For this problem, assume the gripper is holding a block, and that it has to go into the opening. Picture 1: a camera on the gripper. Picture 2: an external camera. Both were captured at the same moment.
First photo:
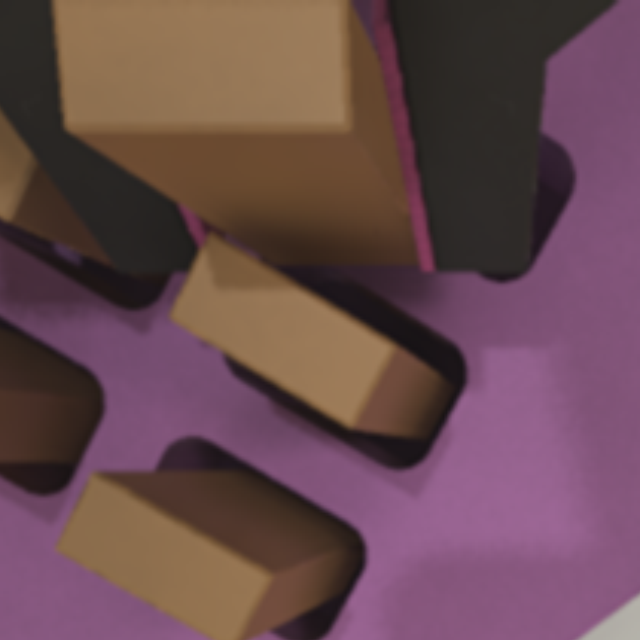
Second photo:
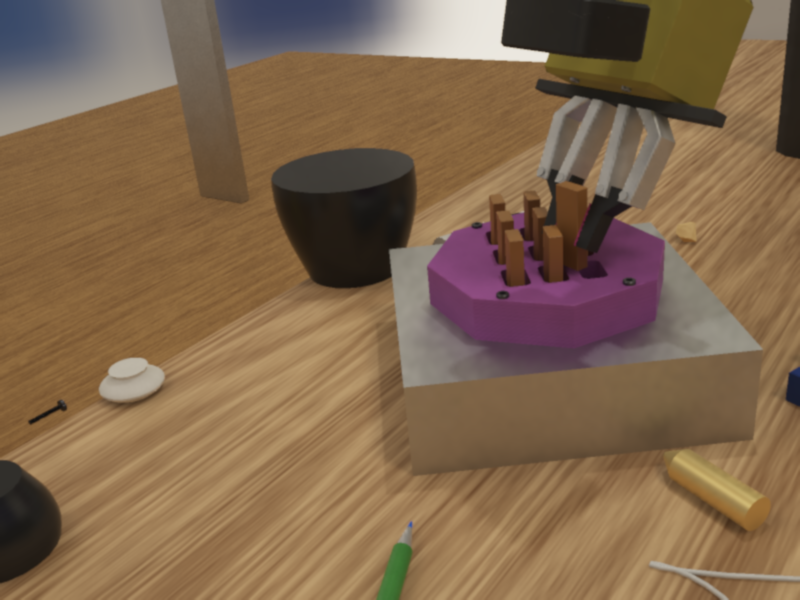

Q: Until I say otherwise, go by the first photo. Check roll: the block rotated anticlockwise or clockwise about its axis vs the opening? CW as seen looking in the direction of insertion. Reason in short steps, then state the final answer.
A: Across its tip, its midline runs from [269, 224] to [441, 224]
Matched to the opening, that would run from [279, 176] to [430, 271]
So it's rolled about 31° anticlockwise
=> Anticlockwise
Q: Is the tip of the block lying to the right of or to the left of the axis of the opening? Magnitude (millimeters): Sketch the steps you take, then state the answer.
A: Tip at [355, 224], opening at [448, 164]
Gap along the axis ≈ 1.5 mm
Pushed straight in, it lands at [358, 227]
Its miss has a component of 91.9 px to the left
Scale that way ≈ 11.06 px/mm
Offset = 91.9 / 11.06 = 8.3 mm
=> 8.3 mm left
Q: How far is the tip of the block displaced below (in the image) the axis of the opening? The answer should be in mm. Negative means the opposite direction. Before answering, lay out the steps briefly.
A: Tip at [355, 224], opening at [448, 164]
Gap along the axis ≈ 1.5 mm
Pushed straight in, it lands at [358, 227]
Its miss has a component of 63.1 px toward the bottom of the picture
Scale that way ≈ 11.96 px/mm
Offset = 63.1 / 11.96 = 5.3 mm
=> 5.3
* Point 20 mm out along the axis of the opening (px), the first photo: [418, 93]
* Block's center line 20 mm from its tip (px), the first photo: [303, 168]
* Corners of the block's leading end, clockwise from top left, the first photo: [267, 181], [440, 182], [442, 266], [271, 266]
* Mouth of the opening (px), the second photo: [591, 269]
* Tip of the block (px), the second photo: [572, 265]
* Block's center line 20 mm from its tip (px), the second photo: [571, 229]
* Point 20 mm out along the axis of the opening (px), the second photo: [591, 233]
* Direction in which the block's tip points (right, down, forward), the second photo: [0.09, 0.89, 0.44]
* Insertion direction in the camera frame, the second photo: [0.09, 0.89, 0.44]
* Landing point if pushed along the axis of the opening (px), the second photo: [572, 267]
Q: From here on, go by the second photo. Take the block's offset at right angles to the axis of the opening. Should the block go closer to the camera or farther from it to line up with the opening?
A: Closer
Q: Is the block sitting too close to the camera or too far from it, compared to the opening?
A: Too far
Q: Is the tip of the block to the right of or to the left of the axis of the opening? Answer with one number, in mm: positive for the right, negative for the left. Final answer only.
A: -9.6
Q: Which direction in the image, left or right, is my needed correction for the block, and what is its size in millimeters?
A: Right, 9.6 mm
